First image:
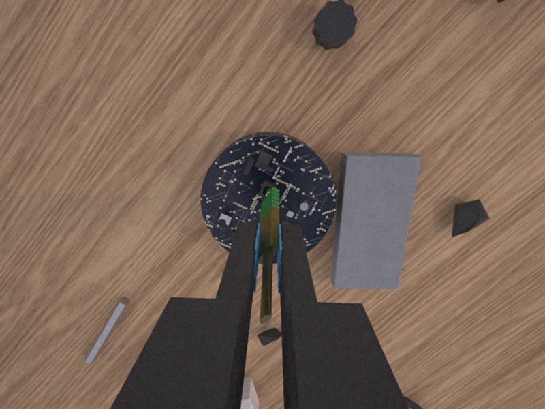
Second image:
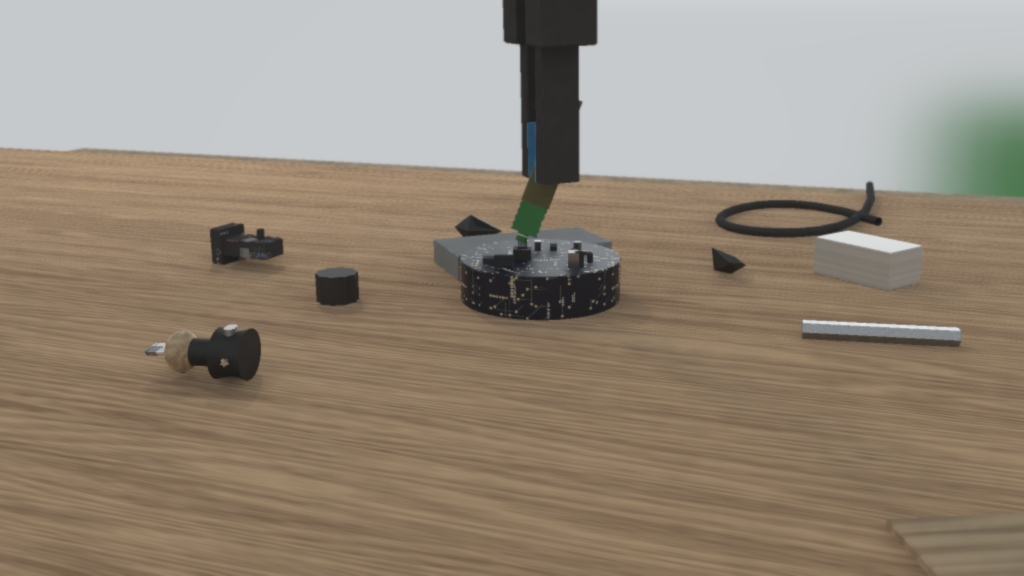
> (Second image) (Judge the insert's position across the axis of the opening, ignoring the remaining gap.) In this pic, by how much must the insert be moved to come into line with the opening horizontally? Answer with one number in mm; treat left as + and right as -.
-1 mm
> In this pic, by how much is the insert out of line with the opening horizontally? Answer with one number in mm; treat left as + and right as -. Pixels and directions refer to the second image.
+1 mm
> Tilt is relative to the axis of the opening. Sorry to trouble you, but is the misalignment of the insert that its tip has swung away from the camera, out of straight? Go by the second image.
No
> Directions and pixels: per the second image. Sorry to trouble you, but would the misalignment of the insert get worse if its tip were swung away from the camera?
No
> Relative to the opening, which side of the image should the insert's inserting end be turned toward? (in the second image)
Right
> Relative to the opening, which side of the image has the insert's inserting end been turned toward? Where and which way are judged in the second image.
Left
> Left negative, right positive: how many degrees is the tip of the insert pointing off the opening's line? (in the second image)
-21.3°
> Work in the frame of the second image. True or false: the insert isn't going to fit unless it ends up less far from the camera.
True
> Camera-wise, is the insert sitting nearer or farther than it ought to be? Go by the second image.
farther
